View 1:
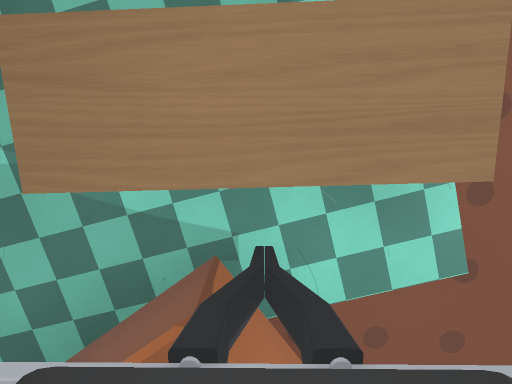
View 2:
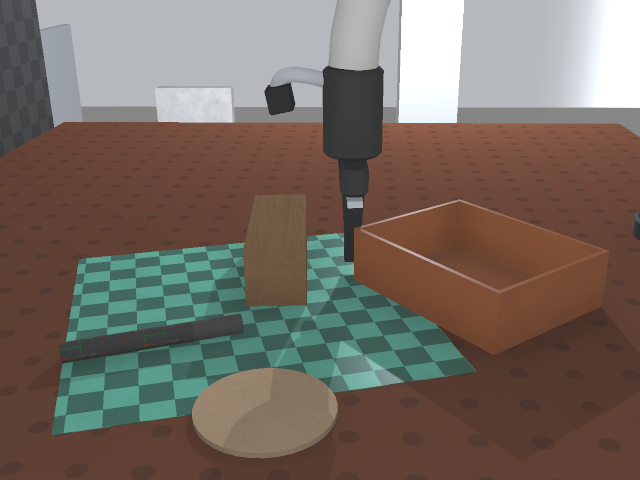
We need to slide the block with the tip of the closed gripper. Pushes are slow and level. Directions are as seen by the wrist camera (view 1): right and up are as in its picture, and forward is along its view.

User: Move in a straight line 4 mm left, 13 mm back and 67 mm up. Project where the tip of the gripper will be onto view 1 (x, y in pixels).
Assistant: (256, 115)

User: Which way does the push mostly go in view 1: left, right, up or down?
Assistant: up

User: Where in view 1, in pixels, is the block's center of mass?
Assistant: (253, 106)

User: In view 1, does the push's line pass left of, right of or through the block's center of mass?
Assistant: Through it

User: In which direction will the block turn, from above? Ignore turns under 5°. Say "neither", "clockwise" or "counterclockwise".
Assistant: neither
